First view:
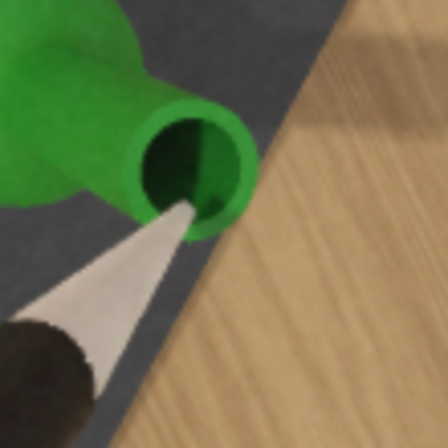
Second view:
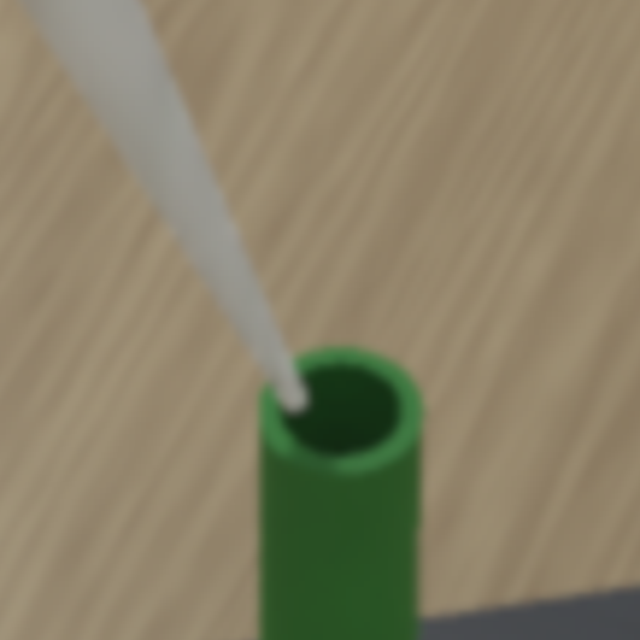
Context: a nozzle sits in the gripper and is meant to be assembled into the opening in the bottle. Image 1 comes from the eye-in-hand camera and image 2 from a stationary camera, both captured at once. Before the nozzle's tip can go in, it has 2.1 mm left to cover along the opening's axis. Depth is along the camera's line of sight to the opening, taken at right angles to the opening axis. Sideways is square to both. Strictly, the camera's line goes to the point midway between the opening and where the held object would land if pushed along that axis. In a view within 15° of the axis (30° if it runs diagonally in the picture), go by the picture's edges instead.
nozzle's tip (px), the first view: (184, 211)
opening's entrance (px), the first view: (190, 170)
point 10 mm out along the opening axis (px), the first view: (227, 189)
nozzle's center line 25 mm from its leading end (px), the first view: (114, 290)
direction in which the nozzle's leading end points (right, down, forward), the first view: [0.41, -0.13, 0.90]
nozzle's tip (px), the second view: (297, 404)
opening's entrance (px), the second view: (340, 409)
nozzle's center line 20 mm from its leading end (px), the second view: (195, 212)
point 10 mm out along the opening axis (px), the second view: (341, 332)
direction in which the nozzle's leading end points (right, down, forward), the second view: [0.44, 0.85, 0.31]
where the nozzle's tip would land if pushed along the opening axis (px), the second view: (297, 420)
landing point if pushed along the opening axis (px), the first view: (177, 207)

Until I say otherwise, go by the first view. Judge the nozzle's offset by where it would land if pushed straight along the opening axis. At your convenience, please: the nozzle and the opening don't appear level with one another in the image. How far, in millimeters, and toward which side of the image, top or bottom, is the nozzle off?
Toward the bottom, 4.0 mm

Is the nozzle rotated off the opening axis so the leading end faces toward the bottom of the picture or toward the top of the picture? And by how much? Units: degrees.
up, 21°

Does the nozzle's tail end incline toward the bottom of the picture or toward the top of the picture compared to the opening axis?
down

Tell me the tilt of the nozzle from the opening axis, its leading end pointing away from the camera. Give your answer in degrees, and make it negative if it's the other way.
29

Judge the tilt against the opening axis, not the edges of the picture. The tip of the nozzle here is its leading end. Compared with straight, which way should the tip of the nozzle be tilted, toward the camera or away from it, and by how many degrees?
Toward the camera, 29°

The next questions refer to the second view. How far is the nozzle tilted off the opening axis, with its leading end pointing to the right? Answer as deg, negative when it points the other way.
26
